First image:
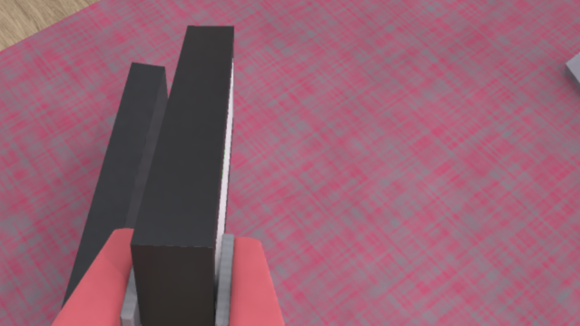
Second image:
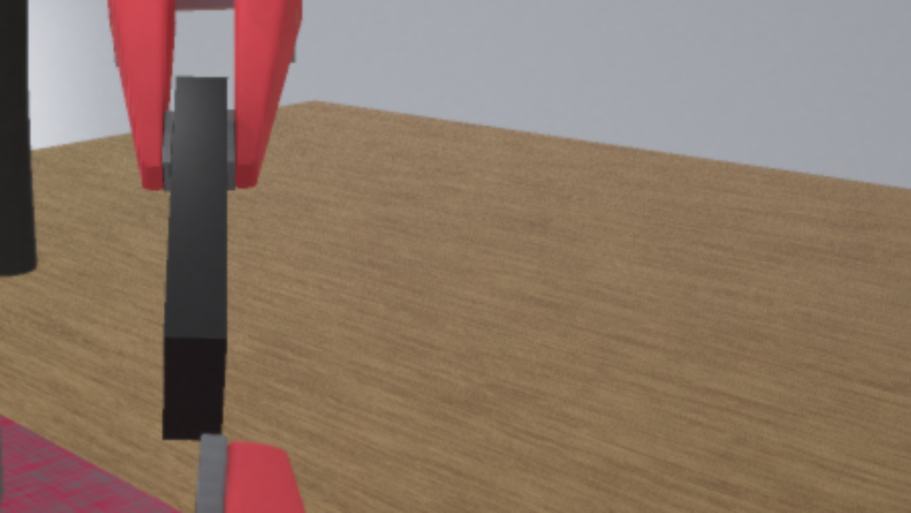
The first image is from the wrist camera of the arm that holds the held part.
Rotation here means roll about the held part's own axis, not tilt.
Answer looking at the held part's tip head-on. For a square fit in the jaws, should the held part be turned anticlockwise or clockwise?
Anticlockwise
